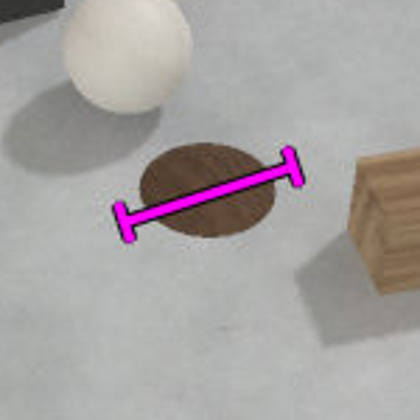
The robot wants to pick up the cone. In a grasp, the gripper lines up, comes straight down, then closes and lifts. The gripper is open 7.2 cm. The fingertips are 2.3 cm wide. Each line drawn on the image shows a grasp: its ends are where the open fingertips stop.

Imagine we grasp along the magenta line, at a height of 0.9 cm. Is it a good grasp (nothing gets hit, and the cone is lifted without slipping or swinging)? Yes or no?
No
